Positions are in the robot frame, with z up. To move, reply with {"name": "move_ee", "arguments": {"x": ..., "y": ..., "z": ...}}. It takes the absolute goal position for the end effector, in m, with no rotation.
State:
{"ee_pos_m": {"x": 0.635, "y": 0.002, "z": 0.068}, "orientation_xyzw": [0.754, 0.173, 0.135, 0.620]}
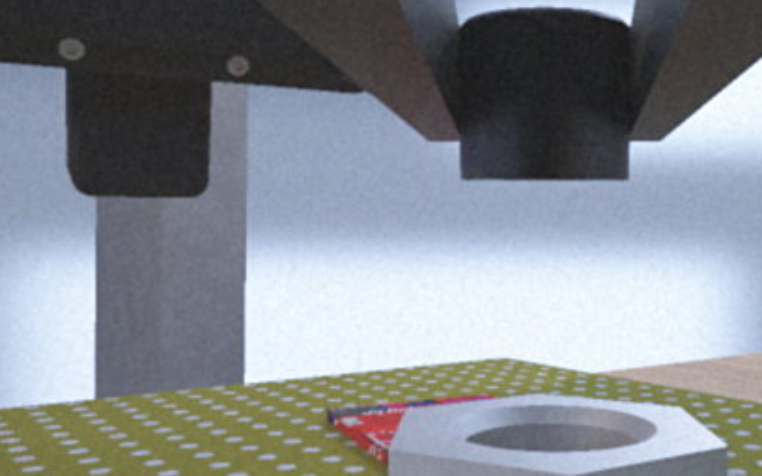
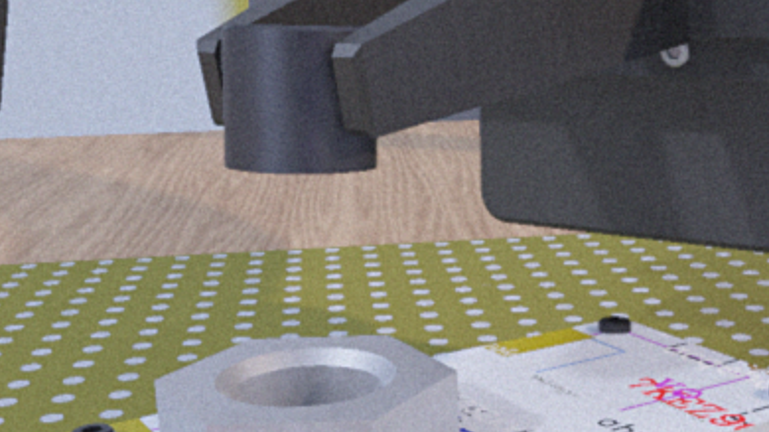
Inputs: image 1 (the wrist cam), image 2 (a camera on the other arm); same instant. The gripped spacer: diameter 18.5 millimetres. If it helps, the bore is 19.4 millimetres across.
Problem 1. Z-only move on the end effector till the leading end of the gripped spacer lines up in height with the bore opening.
{"name": "move_ee", "arguments": {"x": 0.635, "y": 0.002, "z": 0.041}}

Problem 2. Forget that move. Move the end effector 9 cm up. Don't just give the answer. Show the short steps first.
Now at {"x": 0.635, "y": 0.002, "z": 0.068}
Move by {"x": 0.000, "y": 0.000, "z": 0.090}
x: 0.635 + 0.000 = 0.635
y: 0.002 + 0.000 = 0.002
z: 0.068 + 0.090 = 0.158
=> {"name": "move_ee", "arguments": {"x": 0.635, "y": 0.002, "z": 0.158}}
